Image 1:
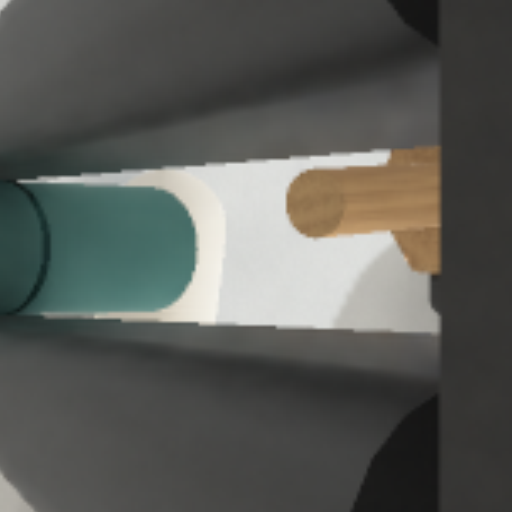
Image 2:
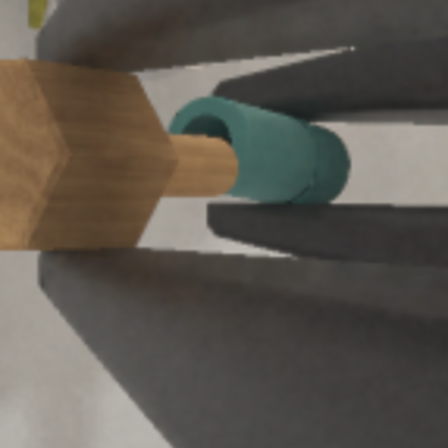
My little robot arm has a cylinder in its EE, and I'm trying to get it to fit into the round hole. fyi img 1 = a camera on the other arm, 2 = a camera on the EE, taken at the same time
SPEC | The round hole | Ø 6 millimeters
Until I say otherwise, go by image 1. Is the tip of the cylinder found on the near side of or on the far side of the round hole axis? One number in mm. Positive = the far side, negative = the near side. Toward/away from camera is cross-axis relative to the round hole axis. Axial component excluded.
-6.9
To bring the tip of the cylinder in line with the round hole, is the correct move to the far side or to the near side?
Far side
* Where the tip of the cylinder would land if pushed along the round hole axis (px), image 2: (266, 178)
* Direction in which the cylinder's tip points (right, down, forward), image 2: [0.63, 0.04, 0.78]
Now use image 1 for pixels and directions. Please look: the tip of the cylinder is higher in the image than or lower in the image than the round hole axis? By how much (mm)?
Higher, 4.0 mm
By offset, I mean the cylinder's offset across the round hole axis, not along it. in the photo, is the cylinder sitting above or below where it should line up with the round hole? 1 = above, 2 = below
1
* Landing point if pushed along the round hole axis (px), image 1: (222, 199)
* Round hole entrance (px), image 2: (204, 143)
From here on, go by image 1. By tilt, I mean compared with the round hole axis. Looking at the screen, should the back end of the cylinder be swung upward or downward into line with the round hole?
downward
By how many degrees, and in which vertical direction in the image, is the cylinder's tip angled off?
4° down
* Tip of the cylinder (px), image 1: (314, 203)
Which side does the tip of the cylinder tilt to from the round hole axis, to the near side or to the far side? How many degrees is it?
0°
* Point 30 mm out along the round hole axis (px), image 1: (373, 251)
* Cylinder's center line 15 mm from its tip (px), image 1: (420, 195)
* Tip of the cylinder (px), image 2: (211, 167)
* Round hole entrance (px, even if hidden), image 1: (152, 249)
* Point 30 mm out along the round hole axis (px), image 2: (36, 105)
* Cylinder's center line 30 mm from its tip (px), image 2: (21, 157)
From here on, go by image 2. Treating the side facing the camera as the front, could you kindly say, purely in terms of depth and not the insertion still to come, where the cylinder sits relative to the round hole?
In front of it
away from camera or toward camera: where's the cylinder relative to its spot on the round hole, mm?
toward camera, 7.6 mm
